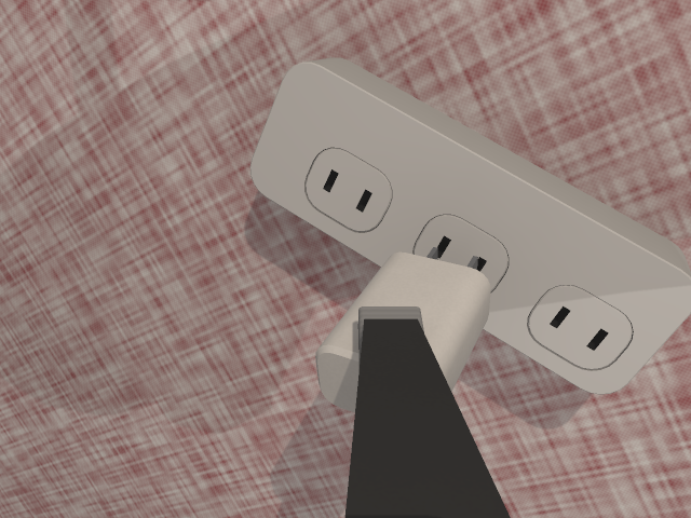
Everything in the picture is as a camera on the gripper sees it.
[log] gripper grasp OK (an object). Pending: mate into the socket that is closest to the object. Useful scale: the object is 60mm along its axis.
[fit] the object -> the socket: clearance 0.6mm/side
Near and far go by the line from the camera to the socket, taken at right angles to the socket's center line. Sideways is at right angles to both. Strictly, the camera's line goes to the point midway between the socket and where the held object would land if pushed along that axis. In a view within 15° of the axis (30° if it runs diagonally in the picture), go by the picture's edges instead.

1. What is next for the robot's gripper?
Swing the object's back end 15° toward the camera, pivoting on its leading end. Turn it 23° clockwise, as seen from its back end. Shift the object 1 mm right. Then slide it straight in.

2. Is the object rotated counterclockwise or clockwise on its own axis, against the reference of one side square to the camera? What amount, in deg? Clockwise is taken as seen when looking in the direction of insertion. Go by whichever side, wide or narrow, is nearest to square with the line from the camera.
Counterclockwise, 24°

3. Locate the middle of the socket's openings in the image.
[459, 257]

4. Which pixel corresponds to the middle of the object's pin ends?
[455, 259]

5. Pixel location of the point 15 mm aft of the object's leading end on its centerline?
[438, 286]

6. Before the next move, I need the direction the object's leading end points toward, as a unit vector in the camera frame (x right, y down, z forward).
[0.46, -0.53, 0.71]

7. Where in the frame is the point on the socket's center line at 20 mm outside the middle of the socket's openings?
[446, 281]

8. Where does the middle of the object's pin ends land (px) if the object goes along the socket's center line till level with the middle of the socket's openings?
[457, 255]
